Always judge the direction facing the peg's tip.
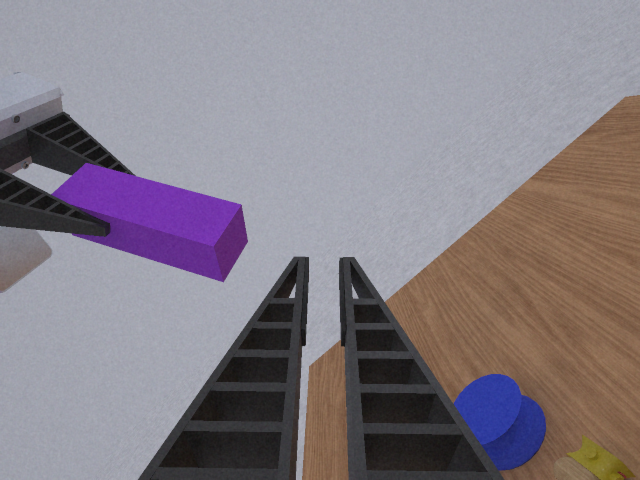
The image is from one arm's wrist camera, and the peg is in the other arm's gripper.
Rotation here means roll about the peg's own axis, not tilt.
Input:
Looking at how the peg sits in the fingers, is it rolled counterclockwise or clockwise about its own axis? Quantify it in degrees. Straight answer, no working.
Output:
12.3° counterclockwise
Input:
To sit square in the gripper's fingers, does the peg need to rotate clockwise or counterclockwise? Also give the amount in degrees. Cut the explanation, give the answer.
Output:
12.3° clockwise
